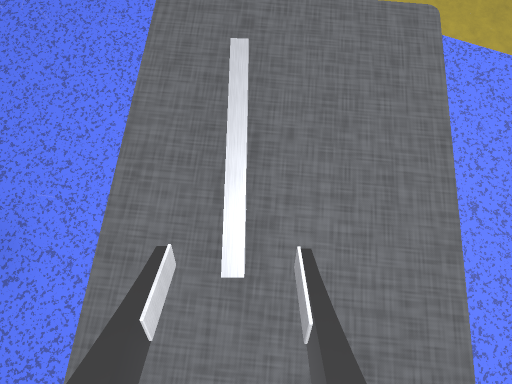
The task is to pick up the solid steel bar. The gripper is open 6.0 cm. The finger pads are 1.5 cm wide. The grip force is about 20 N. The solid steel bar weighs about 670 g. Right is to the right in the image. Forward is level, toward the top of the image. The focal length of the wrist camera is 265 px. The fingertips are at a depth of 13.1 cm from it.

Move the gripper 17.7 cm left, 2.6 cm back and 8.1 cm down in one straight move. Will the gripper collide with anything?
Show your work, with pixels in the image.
Path of the gripper's tip: (234, 255) to (10, 292)
Height above the table: 11.1 cm to 3.0 cm
Nothing is in the way.
Answer: No

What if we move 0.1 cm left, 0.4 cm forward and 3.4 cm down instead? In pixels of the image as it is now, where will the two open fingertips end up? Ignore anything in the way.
(189, 248) and (286, 250)

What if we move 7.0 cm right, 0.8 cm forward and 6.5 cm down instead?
(295, 245) and (376, 246)

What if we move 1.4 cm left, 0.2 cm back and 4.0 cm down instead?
(171, 259) and (265, 261)

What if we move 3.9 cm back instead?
(167, 341) and (298, 343)

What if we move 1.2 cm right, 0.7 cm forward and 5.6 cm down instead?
(215, 246) and (300, 247)

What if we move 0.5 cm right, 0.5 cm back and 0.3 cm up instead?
(182, 266) and (307, 268)

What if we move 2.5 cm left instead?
(122, 254) and (244, 256)
